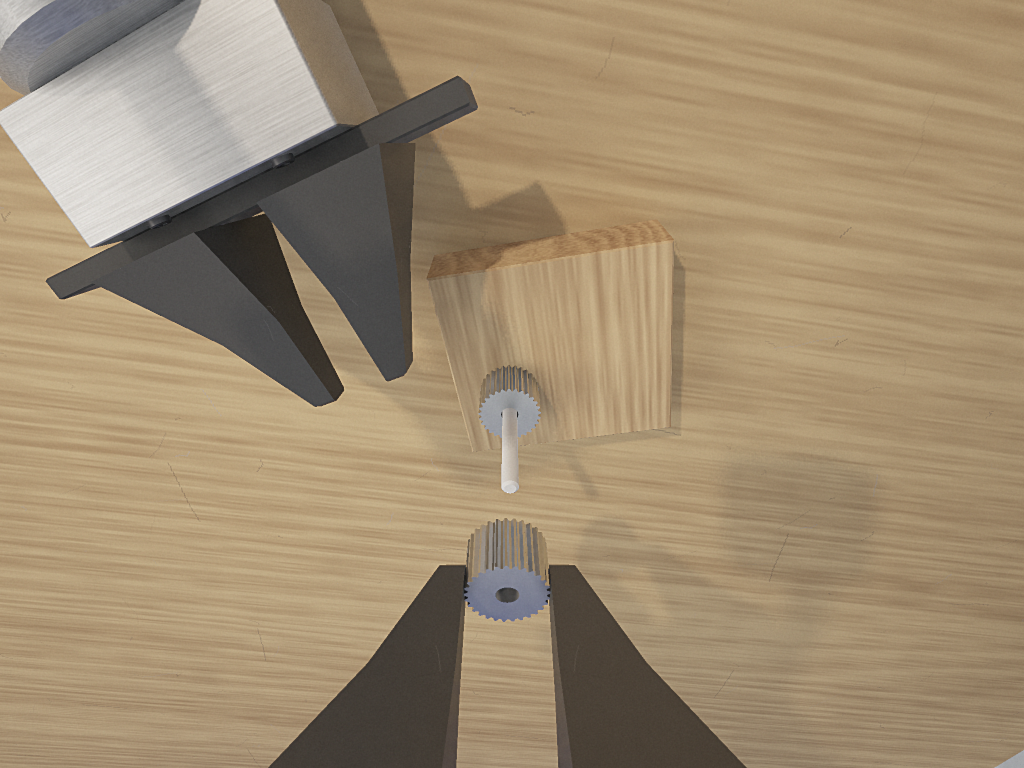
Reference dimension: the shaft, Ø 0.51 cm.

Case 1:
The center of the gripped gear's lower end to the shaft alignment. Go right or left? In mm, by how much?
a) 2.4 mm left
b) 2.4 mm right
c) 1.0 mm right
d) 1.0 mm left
c

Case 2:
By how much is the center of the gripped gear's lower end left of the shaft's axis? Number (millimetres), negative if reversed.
1.0

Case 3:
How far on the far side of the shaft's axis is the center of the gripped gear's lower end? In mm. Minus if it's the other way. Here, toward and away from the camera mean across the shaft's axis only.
7.0

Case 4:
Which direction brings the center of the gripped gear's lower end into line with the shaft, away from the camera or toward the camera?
Toward

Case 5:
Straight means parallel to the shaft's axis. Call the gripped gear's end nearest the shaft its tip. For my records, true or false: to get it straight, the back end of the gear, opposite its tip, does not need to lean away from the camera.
False
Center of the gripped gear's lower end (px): x=506, y=546
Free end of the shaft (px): x=510, y=488
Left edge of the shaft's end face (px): x=504, y=488
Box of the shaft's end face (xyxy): [504, 484, 516, 493]
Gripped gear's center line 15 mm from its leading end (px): x=507, y=594
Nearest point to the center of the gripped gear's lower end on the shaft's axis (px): x=510, y=529
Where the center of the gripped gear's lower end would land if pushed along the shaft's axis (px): x=506, y=505
